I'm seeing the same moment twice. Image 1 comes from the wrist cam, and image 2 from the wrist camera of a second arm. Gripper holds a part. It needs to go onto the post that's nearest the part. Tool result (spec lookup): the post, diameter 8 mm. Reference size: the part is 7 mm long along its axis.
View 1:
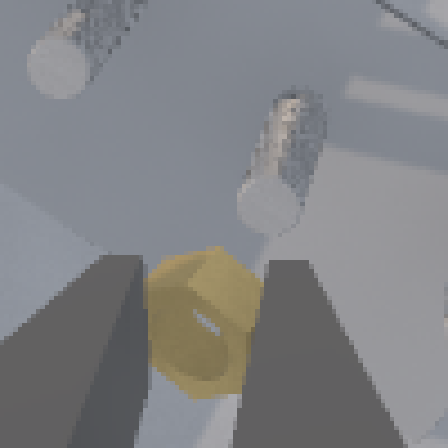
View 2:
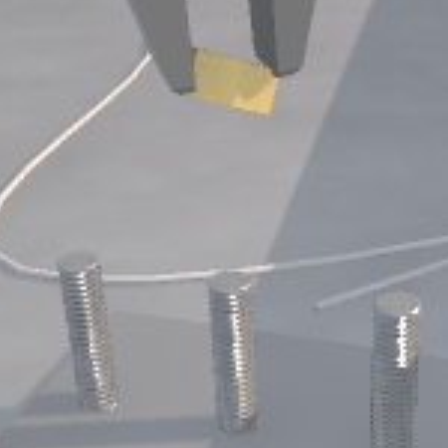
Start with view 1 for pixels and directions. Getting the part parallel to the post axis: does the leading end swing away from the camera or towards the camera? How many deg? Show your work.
Leading end at (224, 304)
10 mm back along its center line: (172, 362)
If it were straight, that would be at (207, 353)
The difference has a component of 24.7 px away from the camera
At about 8.96 px/mm, that's 24.7 / 8.96 = 2.8 mm
Its rear end leans asin(2.8 / 10) = 16° that way, so its leading end points towards the camera
Final answer: 16° away

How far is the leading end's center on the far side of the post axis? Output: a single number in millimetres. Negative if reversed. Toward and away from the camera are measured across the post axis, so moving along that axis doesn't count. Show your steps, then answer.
View 1: leading end at (224, 304), post at (268, 207)
View 2: leading end at (223, 103), post at (229, 280)
Let g be the gap along the axis, d the offset away from view 1's camera, and s the offset to the right in view 1
s ≈ -1.1 mm
In view 1 it looks 10.6 mm out along the axis: 0.43 g + 0.9 d + 0.01 s = 10.6
In view 2 it looks 26.7 mm out along the axis: 0.88 g + 0.47 d + 0.06 s = 26.7
Solving: g = 32.4 mm, d = -3.7 mm
Final answer: -3.7

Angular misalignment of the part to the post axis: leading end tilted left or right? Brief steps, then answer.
Leading end at (224, 304)
10 mm back along its center line: (172, 362)
If it were straight, that would be at (207, 353)
The difference has a component of 29.3 px left
At about 10.74 px/mm, that's 29.3 / 10.74 = 2.7 mm
Its rear end leans asin(2.7 / 10) = 16° that way, so its leading end points right
Final answer: Right
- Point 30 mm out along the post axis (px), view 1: (227, 326)
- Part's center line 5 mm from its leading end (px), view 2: (231, 70)
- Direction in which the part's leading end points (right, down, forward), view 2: [-0.26, 0.92, 0.29]
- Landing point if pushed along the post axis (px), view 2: (233, 290)
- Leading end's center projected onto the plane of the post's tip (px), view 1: (269, 178)

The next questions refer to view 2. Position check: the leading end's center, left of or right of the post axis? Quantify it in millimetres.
0.6 mm right

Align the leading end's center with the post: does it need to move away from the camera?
Yes
